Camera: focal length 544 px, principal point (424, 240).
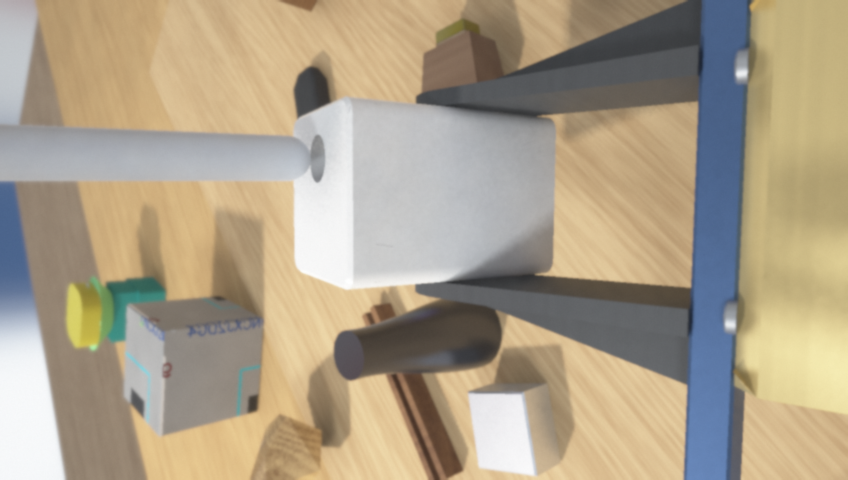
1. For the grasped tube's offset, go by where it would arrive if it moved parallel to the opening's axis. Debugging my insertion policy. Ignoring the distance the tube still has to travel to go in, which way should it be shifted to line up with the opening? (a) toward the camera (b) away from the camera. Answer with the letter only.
b
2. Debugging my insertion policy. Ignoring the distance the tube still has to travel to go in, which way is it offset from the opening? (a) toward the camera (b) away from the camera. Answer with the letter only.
a
